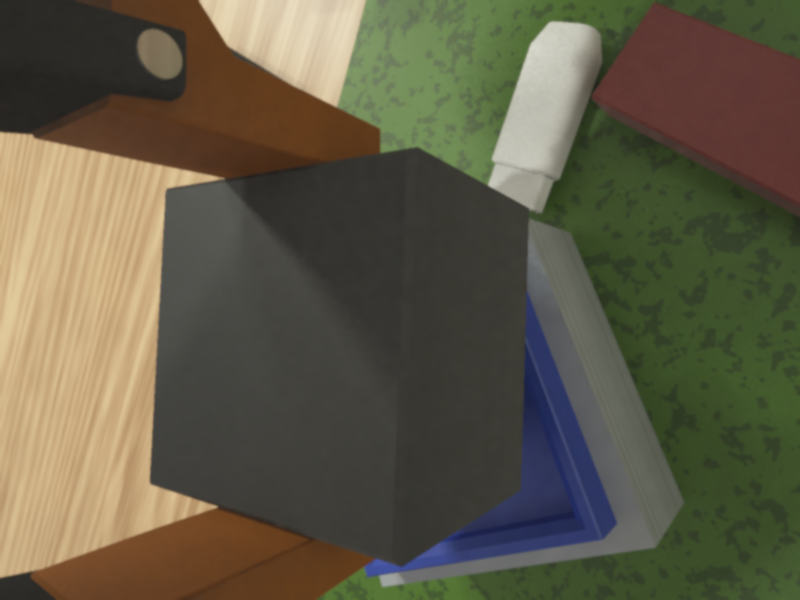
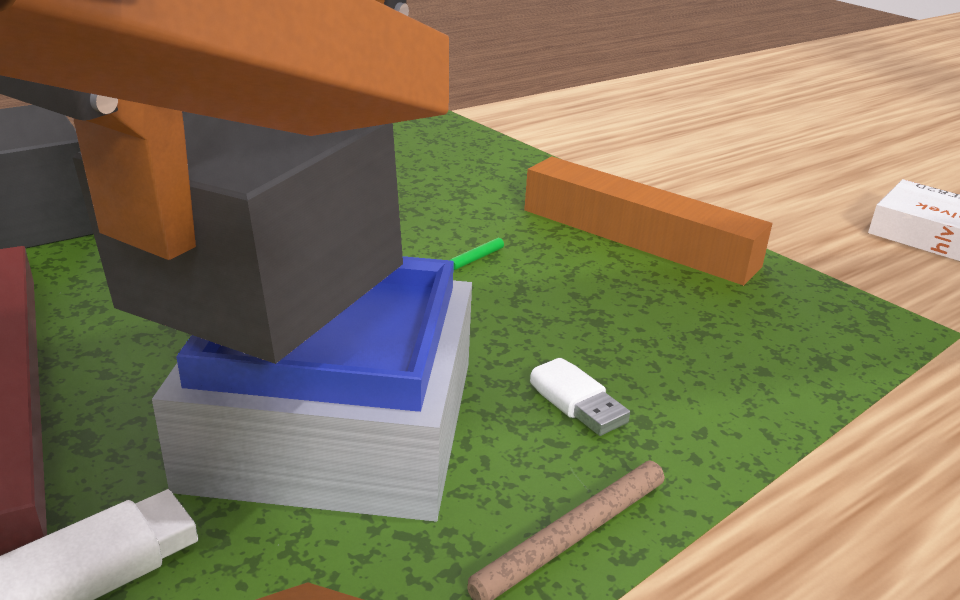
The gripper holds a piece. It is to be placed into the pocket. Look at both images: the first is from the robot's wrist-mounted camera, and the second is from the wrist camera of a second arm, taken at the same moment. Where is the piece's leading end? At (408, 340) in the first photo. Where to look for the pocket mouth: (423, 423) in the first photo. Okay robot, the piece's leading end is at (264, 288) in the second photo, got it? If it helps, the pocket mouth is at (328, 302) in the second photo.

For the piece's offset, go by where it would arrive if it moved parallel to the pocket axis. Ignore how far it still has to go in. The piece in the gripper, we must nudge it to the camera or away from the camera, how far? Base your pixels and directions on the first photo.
Away from the camera, 9.0 mm.
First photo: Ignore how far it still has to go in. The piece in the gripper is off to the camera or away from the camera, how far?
To the camera, 9.0 mm.
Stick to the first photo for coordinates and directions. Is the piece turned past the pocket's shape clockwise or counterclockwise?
clockwise
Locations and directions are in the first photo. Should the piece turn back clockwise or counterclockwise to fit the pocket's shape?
counterclockwise
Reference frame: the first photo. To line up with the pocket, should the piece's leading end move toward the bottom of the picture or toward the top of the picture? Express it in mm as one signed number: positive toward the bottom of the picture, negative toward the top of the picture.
17.9
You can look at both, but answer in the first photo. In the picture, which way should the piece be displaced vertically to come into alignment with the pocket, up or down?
Down
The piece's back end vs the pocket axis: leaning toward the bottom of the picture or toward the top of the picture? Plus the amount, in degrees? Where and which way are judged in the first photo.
up, 1 degree
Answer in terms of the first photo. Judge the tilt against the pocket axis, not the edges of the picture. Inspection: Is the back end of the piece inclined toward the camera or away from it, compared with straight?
The back end is inclined 3° toward the camera.
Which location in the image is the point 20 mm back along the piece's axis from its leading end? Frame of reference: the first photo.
(347, 341)
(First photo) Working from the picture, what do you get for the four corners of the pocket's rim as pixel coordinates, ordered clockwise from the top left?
(316, 352), (480, 271), (572, 520), (374, 557)
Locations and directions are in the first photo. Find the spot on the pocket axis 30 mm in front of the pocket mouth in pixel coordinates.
(333, 449)
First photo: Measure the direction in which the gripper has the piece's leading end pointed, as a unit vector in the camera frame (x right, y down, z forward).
[0.55, 0.05, 0.84]
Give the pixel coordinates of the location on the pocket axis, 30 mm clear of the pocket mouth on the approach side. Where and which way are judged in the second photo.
(323, 202)
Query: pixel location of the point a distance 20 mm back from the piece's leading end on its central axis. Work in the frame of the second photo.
(252, 216)
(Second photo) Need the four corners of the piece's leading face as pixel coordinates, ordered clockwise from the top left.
(120, 310), (255, 229), (398, 267), (275, 363)
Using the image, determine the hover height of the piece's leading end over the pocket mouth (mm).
12.8 mm
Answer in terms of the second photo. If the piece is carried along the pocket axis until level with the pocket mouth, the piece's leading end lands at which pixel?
(268, 330)
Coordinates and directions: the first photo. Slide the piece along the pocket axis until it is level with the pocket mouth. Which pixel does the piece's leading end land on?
(441, 338)
